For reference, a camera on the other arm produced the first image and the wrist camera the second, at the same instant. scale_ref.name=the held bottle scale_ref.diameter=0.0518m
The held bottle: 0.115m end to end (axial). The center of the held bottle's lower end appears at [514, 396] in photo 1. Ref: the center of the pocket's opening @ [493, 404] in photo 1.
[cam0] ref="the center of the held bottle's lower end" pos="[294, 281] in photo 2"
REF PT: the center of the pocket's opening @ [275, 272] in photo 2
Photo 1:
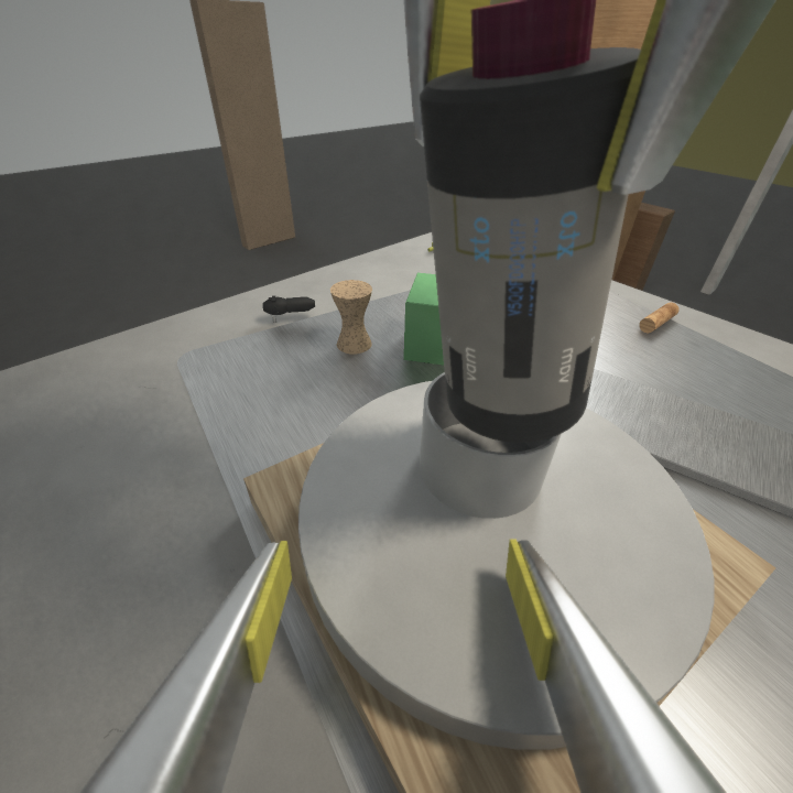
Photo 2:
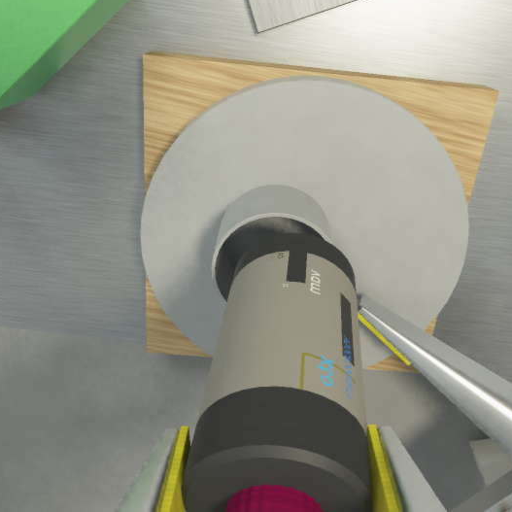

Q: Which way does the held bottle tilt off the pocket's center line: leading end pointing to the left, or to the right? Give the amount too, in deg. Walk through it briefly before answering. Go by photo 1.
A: Leading end at [514, 396]
50 mm back along its center line: [519, 277]
If it were straight, that would be at [544, 273]
The difference has a component of 23.7 px to the left
At about 3.3 px/mm, that's 23.7 / 3.3 = 7.2 mm
Its tail end leans asin(7.2 / 50) = 8° that way, so its leading end points to the right
So: Right, 8°
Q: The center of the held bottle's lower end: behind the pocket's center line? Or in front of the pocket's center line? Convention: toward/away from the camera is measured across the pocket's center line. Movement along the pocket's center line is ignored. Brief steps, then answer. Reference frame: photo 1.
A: Photo 1: leading end at [514, 396], pocket at [493, 404]
Photo 2: leading end at [294, 281], pocket at [275, 272]
Let g be the gap along the axis, d the offset away from photo 1's camera, and s the offset to the right in photo 1
s ≈ 7.3 mm
In photo 1 it looks 4.6 mm out along the axis: 0.77 g + 0.64 d - 0.02 s = 4.6
In photo 2 it looks 4.0 mm out along the axis: 0.47 g - 0.76 d - 0.46 s = 4.0
Solving: g = 9.4 mm, d = -3.9 mm
So: In front
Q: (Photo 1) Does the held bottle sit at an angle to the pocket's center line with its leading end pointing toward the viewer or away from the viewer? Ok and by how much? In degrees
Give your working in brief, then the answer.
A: Leading end at [514, 396]
50 mm back along its center line: [519, 277]
If it were straight, that would be at [544, 273]
The difference has a component of 4.8 px toward the viewer
At about 1.32 px/mm, that's 4.8 / 1.32 = 3.6 mm
Its tail end leans asin(3.6 / 50) = 4° that way, so its leading end points away from the viewer
So: Away, 4°
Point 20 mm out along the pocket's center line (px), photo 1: [501, 364]
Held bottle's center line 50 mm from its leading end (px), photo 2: [287, 367]
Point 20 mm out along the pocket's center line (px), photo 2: [275, 295]
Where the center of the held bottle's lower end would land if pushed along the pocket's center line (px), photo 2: [293, 271]
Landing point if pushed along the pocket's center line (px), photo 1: [509, 414]
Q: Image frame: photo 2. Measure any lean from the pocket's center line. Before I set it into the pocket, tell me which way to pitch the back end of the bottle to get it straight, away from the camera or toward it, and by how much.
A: Toward the camera by 8°
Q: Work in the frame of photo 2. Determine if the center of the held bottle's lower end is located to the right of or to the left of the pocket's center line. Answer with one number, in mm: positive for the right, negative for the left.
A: 8.3
